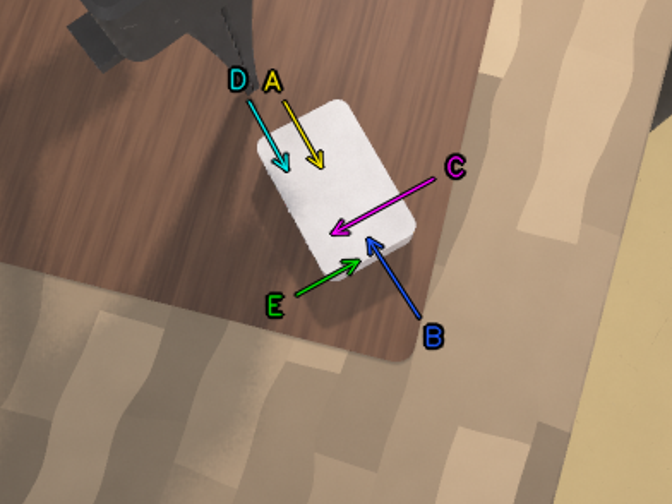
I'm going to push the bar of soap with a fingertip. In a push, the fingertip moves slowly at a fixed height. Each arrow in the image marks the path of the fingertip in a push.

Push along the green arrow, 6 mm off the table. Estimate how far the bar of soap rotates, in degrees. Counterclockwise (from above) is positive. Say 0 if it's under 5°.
20
